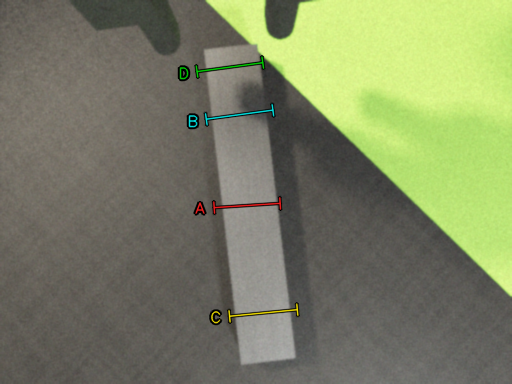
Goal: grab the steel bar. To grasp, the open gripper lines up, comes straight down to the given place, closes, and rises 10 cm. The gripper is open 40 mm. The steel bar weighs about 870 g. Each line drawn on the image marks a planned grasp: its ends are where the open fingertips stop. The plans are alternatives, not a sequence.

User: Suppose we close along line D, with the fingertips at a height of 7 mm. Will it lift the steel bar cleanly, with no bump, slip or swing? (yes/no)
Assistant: no

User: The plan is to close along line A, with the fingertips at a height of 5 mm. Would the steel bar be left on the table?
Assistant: No
